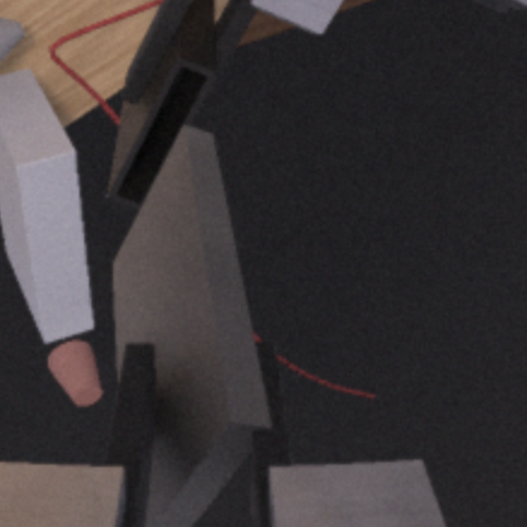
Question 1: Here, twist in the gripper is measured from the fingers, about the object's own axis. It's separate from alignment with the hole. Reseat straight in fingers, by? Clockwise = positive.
-25°
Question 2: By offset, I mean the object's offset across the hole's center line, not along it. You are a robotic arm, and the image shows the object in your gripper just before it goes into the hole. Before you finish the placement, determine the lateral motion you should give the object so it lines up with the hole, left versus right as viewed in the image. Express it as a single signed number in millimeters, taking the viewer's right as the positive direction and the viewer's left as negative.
-1 mm
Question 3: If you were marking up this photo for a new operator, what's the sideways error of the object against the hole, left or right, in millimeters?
Right, 1 mm
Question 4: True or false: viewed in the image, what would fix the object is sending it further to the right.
False
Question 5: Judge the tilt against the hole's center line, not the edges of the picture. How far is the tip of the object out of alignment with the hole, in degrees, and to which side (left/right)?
7 degrees, left
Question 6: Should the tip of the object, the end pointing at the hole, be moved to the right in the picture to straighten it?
Yes
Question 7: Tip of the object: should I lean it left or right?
Right.
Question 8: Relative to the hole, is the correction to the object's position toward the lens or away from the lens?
Away from the lens
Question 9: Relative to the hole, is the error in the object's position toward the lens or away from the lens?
Toward the lens
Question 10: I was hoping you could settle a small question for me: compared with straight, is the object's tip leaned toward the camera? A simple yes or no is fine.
Yes
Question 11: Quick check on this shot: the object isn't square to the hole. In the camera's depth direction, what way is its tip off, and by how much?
Toward the camera, 3°
